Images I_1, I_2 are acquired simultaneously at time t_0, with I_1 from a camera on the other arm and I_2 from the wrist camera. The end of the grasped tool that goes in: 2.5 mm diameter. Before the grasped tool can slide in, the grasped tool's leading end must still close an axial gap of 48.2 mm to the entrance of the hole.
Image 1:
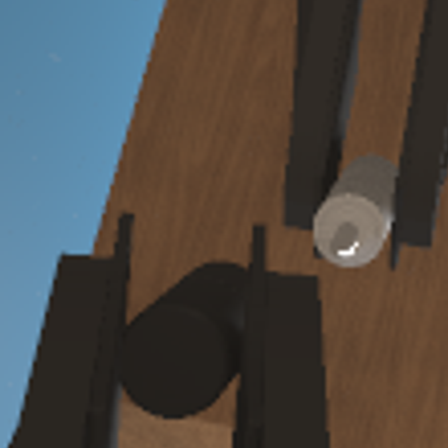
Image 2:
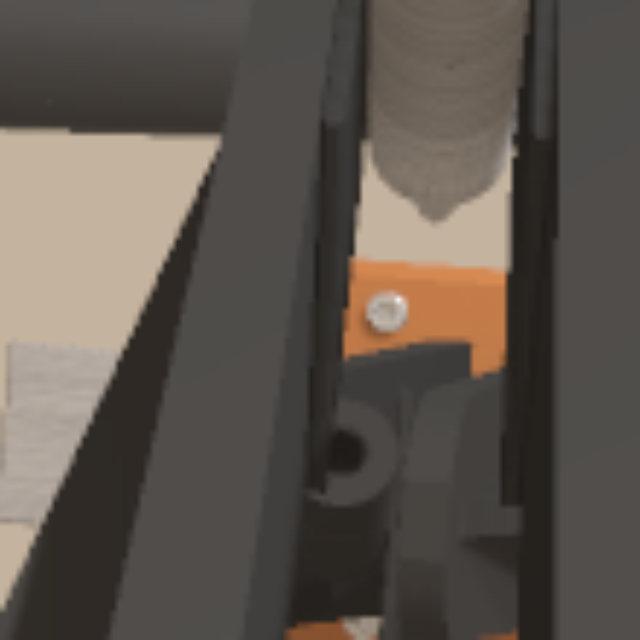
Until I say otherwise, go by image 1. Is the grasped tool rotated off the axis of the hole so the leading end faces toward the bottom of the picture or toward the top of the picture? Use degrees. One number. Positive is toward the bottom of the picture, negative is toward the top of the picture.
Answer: 3
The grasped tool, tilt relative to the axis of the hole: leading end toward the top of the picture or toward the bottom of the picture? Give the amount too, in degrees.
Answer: Down, 3°
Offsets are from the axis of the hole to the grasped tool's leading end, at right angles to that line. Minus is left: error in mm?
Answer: 5.0 mm
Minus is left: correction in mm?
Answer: -5.0 mm
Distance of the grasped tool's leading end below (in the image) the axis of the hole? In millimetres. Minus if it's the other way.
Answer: 1.3
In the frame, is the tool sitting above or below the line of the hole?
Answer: Below
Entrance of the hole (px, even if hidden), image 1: [221, 311]
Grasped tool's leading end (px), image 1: [337, 253]
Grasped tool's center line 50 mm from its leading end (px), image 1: [372, 185]
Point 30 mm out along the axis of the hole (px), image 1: [268, 263]
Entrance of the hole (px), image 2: [341, 452]
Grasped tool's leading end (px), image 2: [434, 222]
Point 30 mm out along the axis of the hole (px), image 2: [347, 322]
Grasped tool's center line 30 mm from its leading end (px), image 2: [446, 39]
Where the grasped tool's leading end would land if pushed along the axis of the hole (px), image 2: [408, 449]
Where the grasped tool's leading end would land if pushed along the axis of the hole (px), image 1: [279, 328]
